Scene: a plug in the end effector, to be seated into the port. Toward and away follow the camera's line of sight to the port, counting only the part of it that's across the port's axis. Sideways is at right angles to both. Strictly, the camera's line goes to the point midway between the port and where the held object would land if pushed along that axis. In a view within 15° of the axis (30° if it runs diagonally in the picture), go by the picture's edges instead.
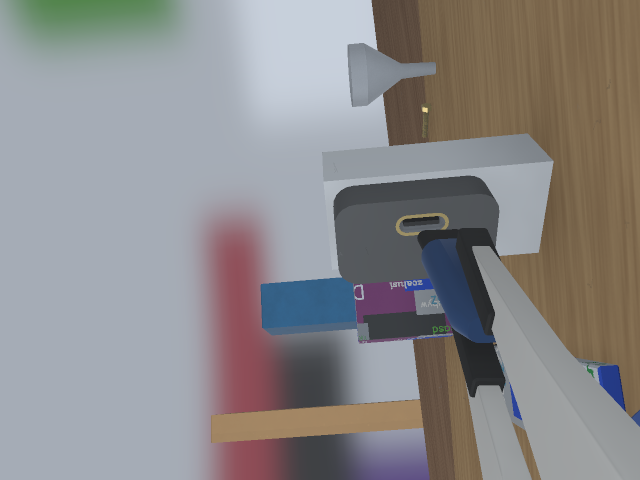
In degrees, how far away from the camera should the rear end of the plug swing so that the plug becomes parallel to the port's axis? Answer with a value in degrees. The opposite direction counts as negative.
6

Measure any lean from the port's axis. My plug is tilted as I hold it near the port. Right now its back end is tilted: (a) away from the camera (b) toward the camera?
b

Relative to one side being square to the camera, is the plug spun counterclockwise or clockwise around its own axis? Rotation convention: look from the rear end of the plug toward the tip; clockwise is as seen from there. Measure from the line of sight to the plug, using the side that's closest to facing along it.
Clockwise

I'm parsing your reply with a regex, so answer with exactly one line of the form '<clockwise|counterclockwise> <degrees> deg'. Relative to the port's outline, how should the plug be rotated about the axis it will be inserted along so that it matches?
counterclockwise 5 deg

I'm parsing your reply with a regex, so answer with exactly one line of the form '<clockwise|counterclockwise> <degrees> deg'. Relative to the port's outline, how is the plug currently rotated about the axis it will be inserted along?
clockwise 5 deg

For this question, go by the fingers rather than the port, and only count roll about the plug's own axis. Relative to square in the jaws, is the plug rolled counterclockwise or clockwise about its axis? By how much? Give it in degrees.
0 deg

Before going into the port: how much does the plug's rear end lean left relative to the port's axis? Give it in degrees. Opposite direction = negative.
-4

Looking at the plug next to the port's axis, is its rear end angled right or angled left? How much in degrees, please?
Right, 4 deg

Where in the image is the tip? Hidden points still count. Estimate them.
(440, 236)

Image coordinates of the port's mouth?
(422, 224)

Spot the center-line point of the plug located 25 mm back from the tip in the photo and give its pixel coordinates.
(463, 276)

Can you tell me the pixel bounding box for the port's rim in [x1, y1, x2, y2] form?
[399, 216, 444, 232]

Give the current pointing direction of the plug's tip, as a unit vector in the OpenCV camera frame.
[-0.04, -0.43, 0.90]

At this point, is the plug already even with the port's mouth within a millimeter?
No

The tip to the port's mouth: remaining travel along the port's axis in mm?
7.9 mm

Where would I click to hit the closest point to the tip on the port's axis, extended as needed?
(426, 237)

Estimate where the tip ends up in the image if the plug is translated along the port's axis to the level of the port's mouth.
(435, 223)

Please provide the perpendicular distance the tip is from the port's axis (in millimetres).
4.2 mm

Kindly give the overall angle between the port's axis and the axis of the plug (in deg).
7 deg
